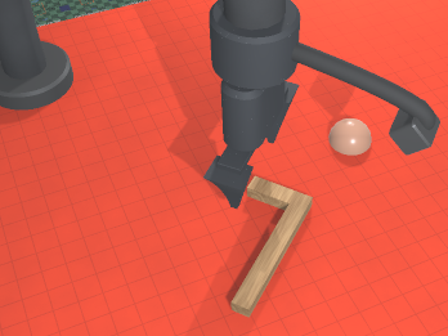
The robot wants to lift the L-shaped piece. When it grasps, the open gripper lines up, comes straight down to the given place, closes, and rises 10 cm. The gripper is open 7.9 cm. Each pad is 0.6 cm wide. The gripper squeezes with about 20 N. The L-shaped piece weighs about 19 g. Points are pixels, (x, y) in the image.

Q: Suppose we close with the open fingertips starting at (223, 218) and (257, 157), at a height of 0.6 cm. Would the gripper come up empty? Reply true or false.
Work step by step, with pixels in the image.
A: Way in: clear.
Between the pads: nothing. They close 0.4 cm to the side of it.
Answer: true
